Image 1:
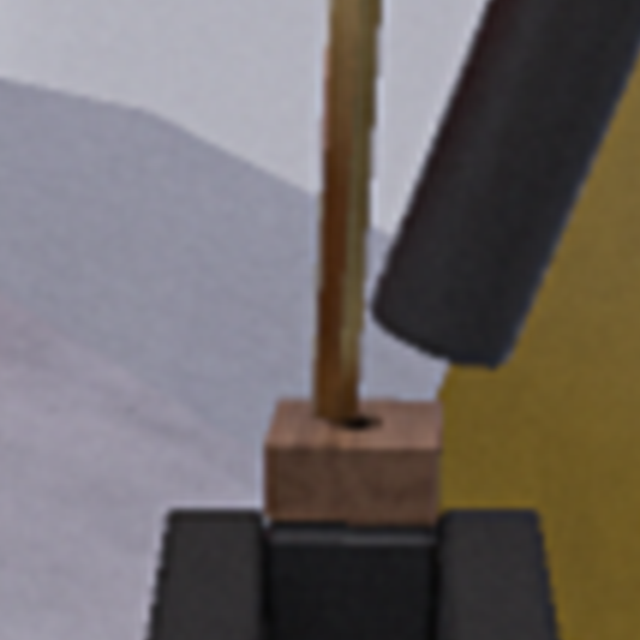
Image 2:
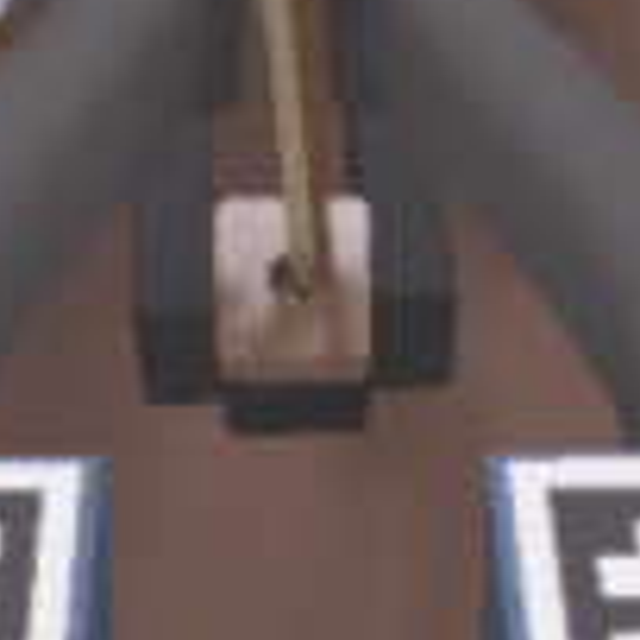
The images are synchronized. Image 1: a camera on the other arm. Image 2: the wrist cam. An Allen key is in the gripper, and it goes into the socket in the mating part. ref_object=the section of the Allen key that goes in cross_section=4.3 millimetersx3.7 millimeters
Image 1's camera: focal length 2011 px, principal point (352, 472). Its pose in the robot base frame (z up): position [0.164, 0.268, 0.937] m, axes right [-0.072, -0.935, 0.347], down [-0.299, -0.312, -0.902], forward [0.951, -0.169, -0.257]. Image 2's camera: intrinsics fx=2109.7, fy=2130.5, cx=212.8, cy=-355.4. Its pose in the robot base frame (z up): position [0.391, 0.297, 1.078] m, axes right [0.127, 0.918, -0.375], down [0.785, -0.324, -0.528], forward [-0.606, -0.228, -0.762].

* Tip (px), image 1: (333, 411)
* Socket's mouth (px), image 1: (356, 421)
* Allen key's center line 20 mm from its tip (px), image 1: (344, 193)
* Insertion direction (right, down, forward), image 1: [-0.01, 0.95, 0.30]
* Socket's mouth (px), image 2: (292, 276)
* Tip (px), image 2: (313, 276)
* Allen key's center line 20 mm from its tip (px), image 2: (297, 119)
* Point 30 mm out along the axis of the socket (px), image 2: (287, 135)
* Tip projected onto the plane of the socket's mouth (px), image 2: (313, 279)
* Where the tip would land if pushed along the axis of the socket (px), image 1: (333, 420)
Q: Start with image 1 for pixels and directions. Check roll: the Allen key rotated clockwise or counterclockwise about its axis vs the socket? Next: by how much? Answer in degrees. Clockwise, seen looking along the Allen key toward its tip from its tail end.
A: Unclear from this view: somewhere between 10° clockwise and 22° counterclockwise. I'd look again from closer, or from another side.
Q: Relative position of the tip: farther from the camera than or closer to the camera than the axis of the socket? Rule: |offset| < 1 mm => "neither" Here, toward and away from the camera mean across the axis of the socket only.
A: neither
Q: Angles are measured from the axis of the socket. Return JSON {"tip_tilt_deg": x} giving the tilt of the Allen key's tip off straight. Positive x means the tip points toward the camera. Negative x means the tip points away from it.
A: {"tip_tilt_deg": -19}
